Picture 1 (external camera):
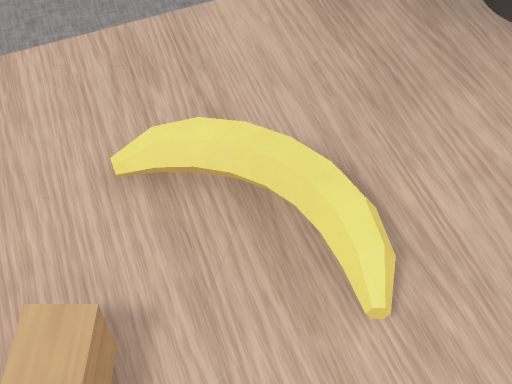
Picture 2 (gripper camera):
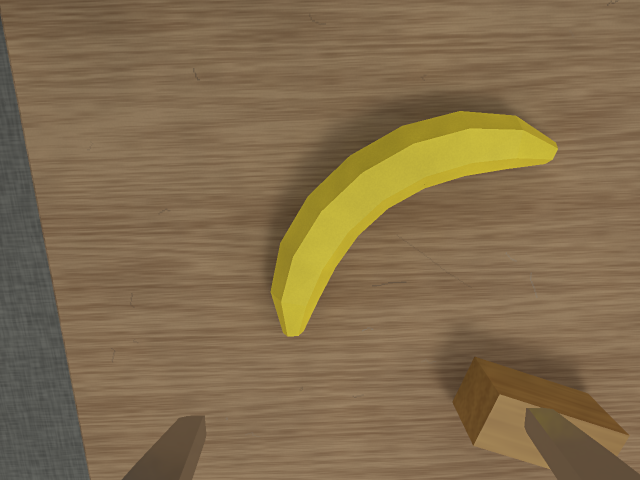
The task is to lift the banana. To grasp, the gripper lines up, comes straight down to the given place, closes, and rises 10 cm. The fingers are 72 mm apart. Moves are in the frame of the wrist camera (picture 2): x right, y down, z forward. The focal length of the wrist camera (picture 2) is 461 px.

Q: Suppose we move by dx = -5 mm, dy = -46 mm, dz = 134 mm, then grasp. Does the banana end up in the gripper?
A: Yes

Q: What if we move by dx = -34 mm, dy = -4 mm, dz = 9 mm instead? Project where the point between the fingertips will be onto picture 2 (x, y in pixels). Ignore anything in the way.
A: (223, 391)
